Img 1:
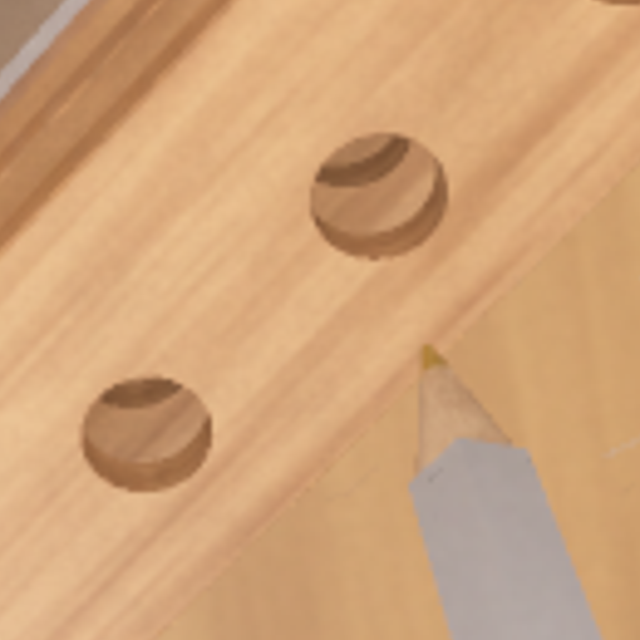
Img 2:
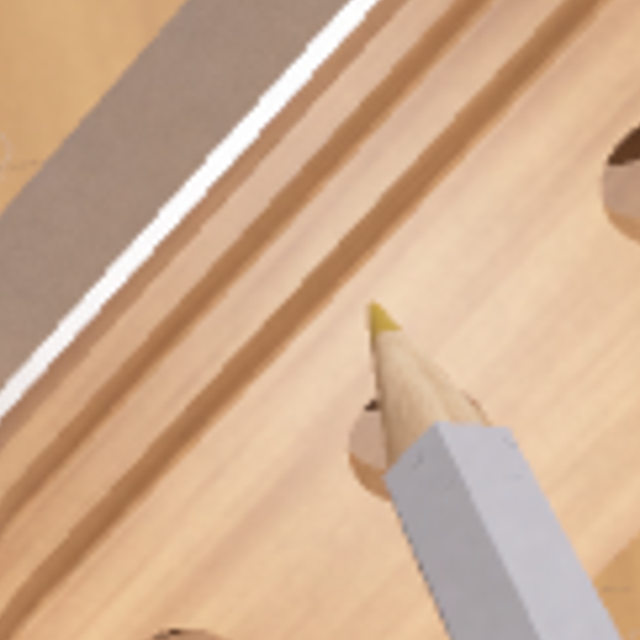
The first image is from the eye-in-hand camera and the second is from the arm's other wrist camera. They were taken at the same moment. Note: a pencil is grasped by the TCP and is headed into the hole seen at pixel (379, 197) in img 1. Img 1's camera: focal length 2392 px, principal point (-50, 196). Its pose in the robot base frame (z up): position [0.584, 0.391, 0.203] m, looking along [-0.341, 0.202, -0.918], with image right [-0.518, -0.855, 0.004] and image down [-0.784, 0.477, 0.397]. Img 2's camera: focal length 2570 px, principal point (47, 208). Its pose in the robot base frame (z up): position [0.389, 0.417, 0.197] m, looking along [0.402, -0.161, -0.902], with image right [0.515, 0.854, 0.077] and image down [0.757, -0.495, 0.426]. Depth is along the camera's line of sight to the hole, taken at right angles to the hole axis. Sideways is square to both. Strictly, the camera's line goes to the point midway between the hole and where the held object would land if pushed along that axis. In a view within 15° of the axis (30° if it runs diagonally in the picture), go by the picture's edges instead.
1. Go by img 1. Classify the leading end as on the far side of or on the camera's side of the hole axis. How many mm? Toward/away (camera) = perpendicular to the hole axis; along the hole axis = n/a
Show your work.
Img 1: leading end at (427, 349), hole at (379, 197)
Img 2: leading end at (372, 308), hole at (418, 443)
Let g be the gap along the axis, d the offset away from img 1's camera, and s the offset to the right in img 1
s ≈ -1.1 mm
In img 1 it looks 13.2 mm out along the axis: 0.43 g + 0.9 d + 0.01 s = 13.2
In img 2 it looks -10.6 mm out along the axis: 0.54 g - 0.84 d + 0.03 s = -10.6
Solving: g = 1.9 mm, d = 13.8 mm
Answer: far side, 13.8 mm

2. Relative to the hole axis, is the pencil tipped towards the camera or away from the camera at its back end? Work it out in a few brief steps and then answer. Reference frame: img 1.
If it were straight, the pencil would be seen about 29° from end-on
It's seen about 27° from end-on
Its back end leans 29 - 27 = 2° towards the camera, so its leading end points away from the camera
Answer: towards

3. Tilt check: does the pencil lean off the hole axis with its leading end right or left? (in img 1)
right

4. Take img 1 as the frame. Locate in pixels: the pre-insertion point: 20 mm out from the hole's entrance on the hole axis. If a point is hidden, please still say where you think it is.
(424, 305)

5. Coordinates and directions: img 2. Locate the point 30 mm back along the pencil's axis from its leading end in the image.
(478, 527)

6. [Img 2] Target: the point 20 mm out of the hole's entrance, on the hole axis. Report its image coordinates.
(475, 586)

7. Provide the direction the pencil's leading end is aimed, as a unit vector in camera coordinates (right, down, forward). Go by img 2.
[-0.12, -0.44, 0.89]

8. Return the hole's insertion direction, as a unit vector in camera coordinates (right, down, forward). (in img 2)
[-0.08, -0.43, 0.90]

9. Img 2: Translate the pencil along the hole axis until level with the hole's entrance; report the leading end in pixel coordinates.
(368, 297)

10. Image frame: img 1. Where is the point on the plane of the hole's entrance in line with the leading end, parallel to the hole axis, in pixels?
(423, 340)

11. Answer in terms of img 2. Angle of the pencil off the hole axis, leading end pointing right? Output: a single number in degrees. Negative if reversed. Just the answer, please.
-2
